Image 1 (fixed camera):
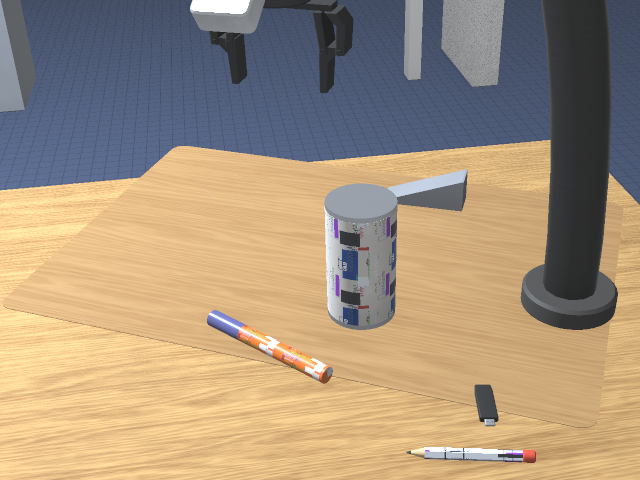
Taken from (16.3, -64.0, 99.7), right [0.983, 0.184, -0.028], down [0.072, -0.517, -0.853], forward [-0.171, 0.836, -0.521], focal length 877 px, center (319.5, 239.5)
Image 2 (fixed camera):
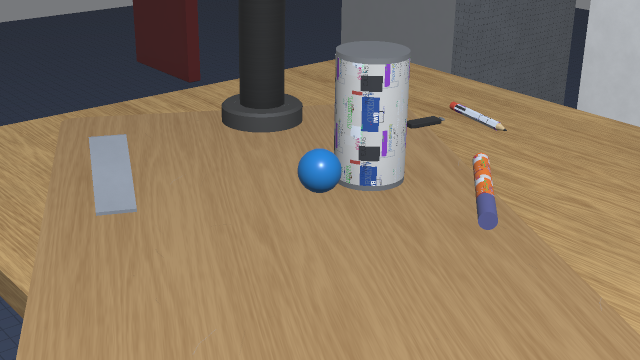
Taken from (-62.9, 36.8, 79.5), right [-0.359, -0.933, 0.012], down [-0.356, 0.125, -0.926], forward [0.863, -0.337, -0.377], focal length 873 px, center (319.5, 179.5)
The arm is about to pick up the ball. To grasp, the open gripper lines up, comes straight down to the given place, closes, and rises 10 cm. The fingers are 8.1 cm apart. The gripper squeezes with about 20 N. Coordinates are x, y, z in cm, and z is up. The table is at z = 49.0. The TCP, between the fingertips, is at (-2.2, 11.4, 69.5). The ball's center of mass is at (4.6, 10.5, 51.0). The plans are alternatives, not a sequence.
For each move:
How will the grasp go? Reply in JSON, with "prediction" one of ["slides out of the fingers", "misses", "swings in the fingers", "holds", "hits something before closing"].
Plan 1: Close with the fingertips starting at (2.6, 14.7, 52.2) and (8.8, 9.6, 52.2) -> {"prediction": "slides out of the fingers"}
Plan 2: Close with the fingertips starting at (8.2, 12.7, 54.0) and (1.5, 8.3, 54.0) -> {"prediction": "misses"}
